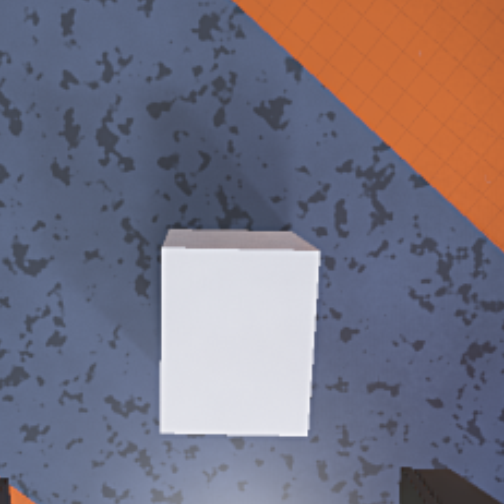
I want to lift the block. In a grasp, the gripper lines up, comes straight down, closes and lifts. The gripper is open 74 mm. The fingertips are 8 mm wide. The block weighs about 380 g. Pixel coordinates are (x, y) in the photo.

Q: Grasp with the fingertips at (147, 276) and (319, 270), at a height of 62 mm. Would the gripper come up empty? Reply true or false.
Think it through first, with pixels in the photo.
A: Way in: clear.
The fingers overlap it by 28 mm from their tips.
Width at the pads: 61 mm
Once gripped, the pads press on it head-on.
Weight: about 380 g
Center of mass: (232, 323), 26 mm horizontally from the middle of where it's gripped
The pads can hold that.
Answer: false
